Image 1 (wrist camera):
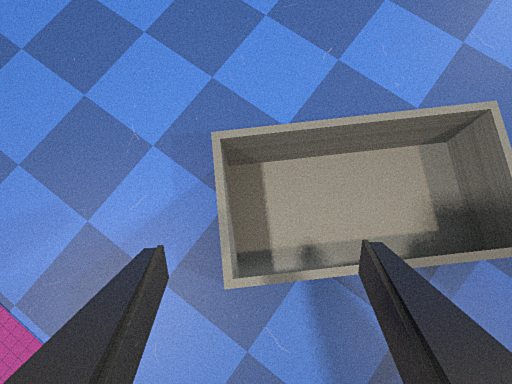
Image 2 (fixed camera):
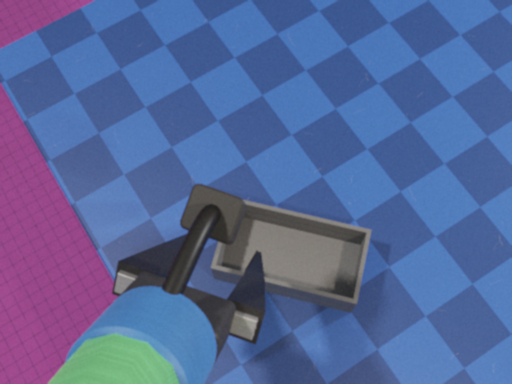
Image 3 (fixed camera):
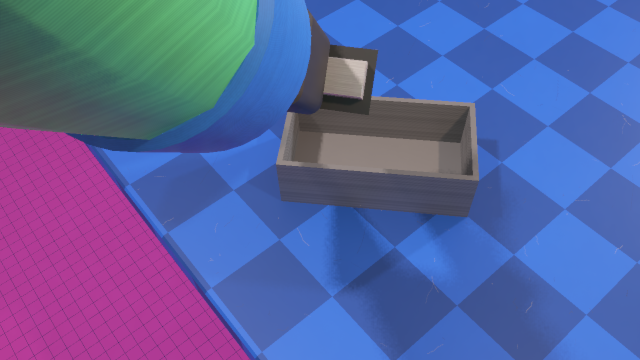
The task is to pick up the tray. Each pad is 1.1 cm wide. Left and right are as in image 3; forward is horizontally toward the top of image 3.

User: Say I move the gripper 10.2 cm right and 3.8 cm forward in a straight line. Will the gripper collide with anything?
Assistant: No
